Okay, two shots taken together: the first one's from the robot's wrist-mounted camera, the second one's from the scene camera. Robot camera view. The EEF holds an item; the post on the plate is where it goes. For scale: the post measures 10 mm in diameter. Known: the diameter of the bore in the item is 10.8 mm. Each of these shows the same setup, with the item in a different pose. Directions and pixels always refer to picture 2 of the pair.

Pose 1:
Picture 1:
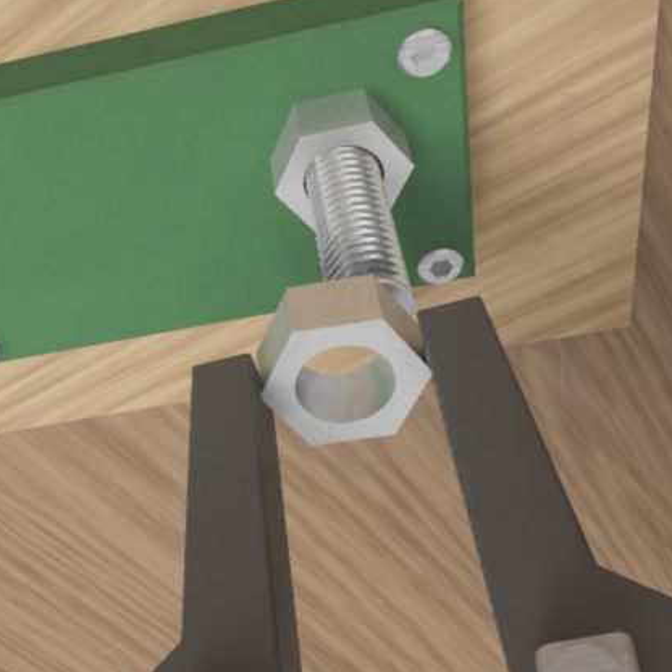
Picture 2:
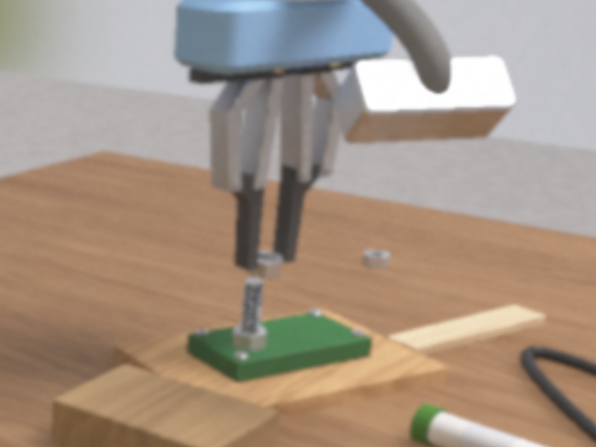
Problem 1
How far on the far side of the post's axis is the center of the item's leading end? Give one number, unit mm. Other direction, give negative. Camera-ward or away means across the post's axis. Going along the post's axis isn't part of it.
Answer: +2.2

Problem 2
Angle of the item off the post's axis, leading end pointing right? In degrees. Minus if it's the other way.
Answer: -4.4
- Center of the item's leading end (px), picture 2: (263, 272)
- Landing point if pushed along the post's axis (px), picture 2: (262, 280)

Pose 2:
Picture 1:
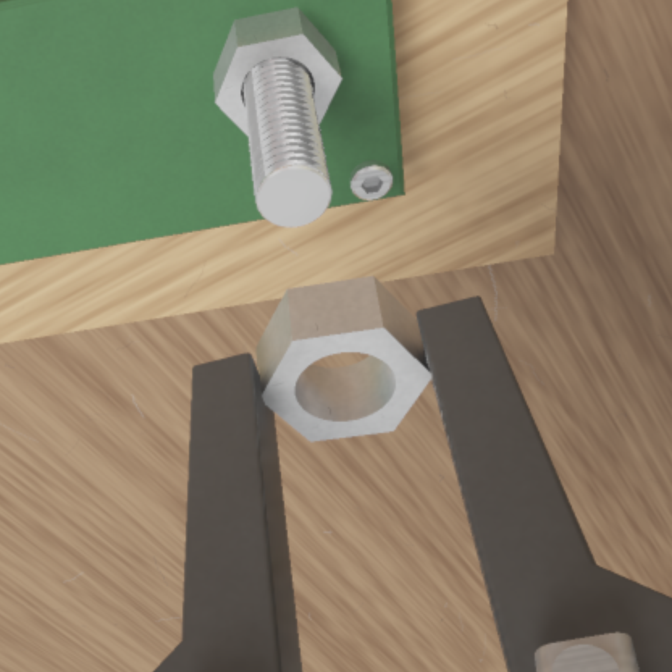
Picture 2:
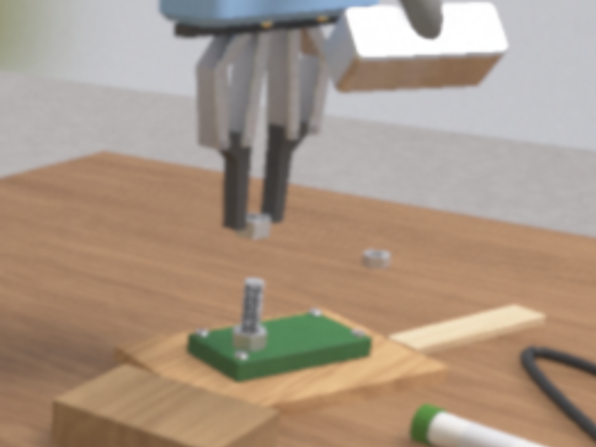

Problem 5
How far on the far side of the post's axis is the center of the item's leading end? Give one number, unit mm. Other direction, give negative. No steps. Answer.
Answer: 0.0

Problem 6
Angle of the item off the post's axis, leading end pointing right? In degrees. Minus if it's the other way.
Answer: -0.7
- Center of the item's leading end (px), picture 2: (251, 234)
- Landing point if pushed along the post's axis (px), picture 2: (247, 280)

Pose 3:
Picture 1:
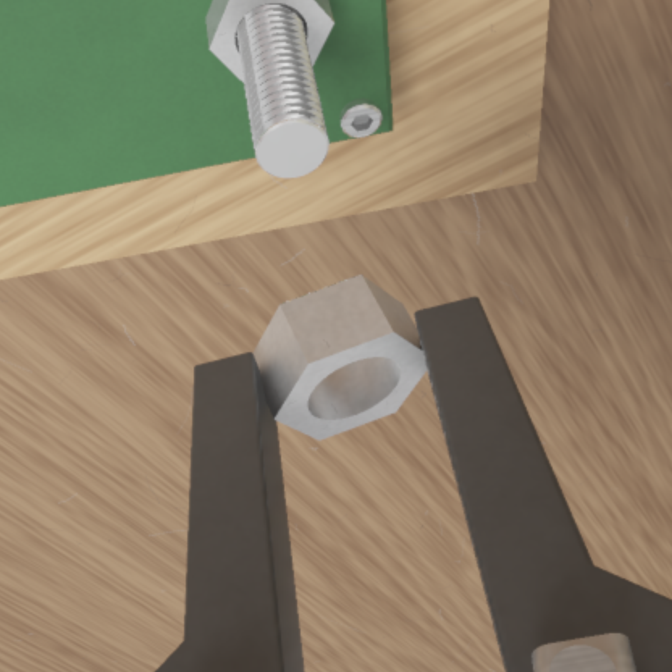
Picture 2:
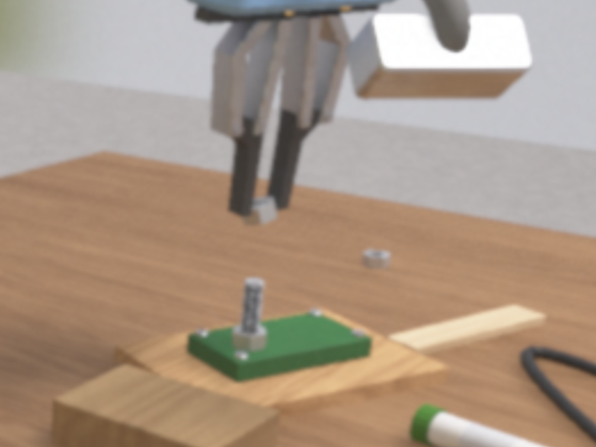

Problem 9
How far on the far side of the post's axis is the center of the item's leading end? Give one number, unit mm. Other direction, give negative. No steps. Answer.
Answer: +0.1

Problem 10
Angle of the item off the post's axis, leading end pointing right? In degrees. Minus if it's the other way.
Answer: +14.6
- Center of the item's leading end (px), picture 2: (259, 219)
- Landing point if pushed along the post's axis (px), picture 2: (254, 280)

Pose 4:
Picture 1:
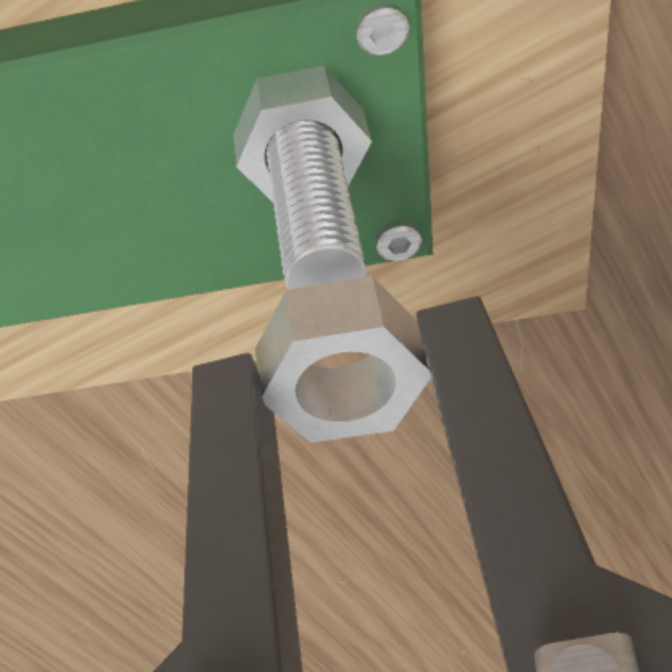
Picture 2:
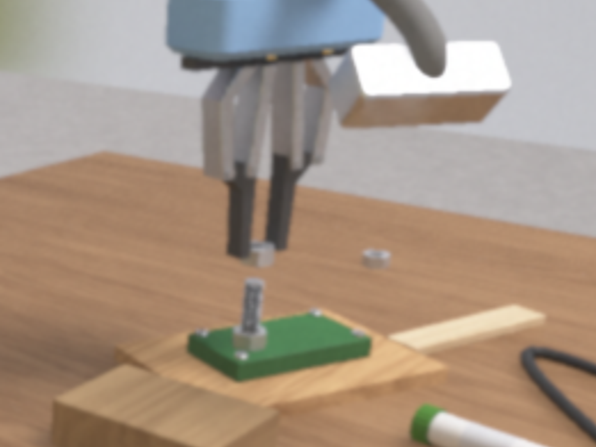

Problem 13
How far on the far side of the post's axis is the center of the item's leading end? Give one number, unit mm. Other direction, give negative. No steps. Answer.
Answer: 0.0

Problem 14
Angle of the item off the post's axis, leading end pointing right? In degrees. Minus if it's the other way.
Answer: 0.0
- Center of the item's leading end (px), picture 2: (255, 262)
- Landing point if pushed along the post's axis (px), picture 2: (254, 280)

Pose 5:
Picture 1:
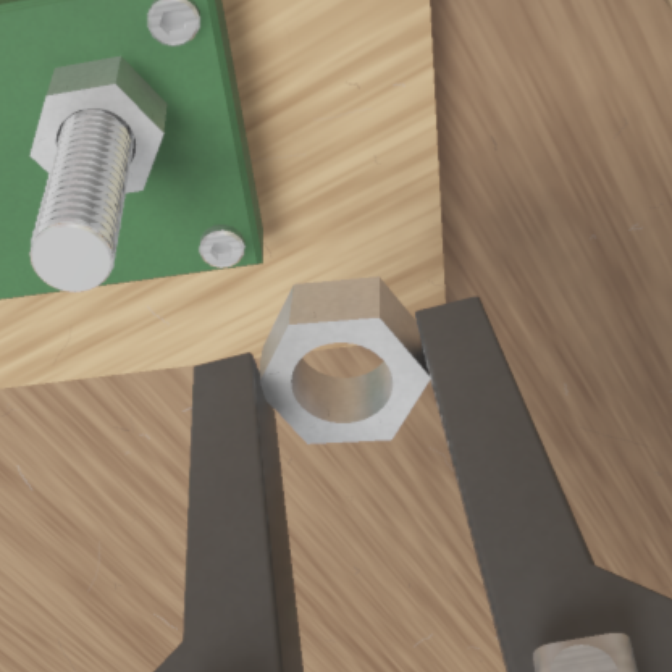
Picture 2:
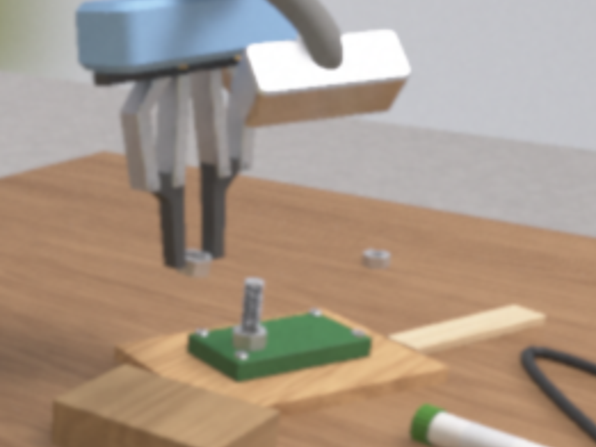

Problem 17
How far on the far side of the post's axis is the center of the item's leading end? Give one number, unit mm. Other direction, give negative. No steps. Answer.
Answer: -7.1

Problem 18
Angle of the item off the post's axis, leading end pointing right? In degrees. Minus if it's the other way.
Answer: -7.3
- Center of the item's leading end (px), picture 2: (192, 271)
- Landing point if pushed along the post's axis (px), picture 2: (191, 281)
